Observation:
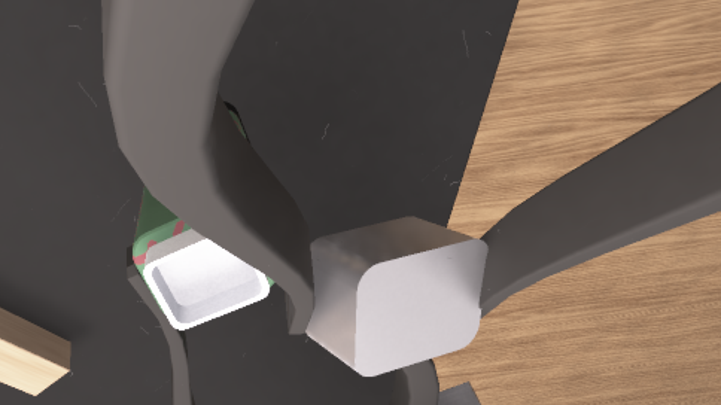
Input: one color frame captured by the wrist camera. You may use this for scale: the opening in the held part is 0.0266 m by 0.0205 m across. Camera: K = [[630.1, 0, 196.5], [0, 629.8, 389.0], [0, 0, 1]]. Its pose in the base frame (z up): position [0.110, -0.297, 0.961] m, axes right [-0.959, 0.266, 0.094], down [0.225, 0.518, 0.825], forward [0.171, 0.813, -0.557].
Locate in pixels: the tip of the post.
(207, 281)

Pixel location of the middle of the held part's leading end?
(363, 278)

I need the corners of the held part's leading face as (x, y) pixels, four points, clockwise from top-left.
(302, 240), (424, 212), (415, 311), (303, 343)

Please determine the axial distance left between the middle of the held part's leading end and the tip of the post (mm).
14.0

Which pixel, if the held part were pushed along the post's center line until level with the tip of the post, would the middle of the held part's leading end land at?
(350, 250)

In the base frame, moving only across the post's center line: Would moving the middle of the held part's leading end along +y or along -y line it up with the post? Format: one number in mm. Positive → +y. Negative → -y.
-1.6

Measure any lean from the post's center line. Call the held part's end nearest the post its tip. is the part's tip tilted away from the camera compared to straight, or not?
yes

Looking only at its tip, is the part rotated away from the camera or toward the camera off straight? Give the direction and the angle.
Away from the camera, 2°

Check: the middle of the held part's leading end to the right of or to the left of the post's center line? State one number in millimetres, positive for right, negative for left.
33.7

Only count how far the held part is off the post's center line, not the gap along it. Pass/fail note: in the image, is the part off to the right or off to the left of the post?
Off to the right

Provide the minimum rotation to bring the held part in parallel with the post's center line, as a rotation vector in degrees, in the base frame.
[-2, 22, 8]

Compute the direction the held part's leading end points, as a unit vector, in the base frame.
[0.39, 0.34, -0.86]

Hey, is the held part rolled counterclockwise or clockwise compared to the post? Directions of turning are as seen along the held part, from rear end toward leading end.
Clockwise

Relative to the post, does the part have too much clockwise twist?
Yes.

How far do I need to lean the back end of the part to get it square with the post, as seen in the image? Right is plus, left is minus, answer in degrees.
-23°

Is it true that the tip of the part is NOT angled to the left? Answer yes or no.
no

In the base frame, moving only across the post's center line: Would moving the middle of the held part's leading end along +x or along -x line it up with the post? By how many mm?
33.7 mm +x

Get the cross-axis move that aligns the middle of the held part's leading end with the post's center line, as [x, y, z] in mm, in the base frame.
[33.7, -1.6, -0.6]
